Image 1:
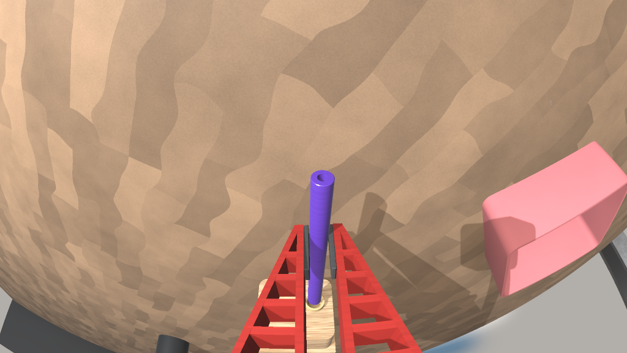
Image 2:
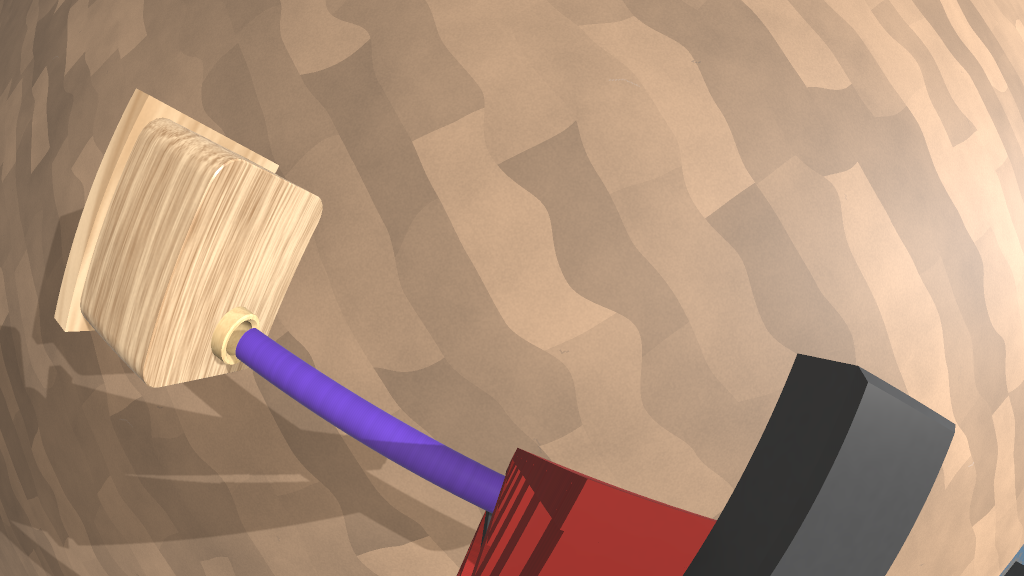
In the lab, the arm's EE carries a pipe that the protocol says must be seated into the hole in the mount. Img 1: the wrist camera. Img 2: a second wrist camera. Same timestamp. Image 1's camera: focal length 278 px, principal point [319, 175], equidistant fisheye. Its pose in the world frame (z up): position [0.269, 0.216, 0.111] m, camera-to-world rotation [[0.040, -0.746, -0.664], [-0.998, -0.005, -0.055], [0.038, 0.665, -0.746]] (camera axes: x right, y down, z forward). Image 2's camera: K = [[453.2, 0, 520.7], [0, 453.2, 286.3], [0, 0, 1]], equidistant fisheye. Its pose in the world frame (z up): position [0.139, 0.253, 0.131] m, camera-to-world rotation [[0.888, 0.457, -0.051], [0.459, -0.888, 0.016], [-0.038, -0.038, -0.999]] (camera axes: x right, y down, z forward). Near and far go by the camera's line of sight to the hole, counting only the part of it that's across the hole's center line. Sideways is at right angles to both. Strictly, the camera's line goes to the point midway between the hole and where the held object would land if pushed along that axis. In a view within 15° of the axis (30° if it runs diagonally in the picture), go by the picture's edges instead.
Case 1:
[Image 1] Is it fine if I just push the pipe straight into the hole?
Yes. It's lined up and straight, so slide it straight in.
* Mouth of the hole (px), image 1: [314, 300]
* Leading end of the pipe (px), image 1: [314, 299]
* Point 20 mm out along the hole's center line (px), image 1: [315, 289]
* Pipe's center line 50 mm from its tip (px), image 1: [316, 265]
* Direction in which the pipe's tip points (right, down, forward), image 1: [-0.04, 0.75, 0.66]
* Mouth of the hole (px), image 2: [242, 340]
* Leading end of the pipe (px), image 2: [247, 344]
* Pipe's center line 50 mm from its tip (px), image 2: [408, 447]
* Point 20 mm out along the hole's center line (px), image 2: [299, 380]
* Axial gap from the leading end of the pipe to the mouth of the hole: 1.8 mm
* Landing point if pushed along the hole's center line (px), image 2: [242, 340]
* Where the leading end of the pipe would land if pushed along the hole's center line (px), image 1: [314, 299]
